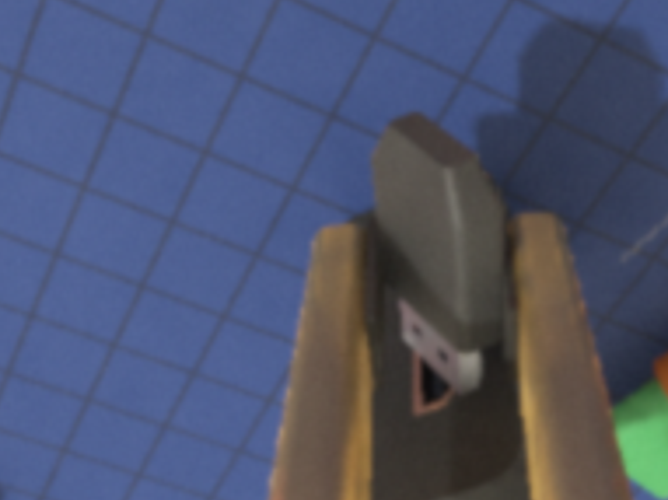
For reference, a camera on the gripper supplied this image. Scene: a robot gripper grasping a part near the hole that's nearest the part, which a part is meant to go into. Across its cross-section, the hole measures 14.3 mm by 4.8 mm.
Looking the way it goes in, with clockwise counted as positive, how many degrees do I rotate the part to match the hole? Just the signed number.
+32

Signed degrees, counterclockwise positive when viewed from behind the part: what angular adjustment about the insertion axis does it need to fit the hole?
-32

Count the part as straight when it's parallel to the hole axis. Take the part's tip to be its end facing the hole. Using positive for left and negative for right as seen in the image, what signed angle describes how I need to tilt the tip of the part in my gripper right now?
-20°

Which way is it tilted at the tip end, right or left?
left

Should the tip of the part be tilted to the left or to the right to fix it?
The tip should be tilted to the right.

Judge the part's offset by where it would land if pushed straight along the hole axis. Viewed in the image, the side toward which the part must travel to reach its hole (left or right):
Left

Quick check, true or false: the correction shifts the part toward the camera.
False

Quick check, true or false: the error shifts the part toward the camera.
True
